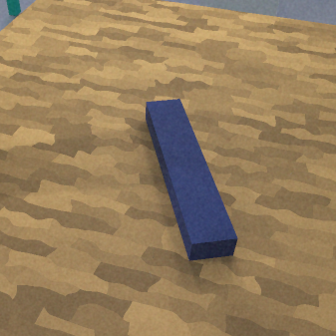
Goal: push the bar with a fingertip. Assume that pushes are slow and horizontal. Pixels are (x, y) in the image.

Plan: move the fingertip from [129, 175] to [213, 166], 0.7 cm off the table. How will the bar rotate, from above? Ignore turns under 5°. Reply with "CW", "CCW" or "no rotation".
CW
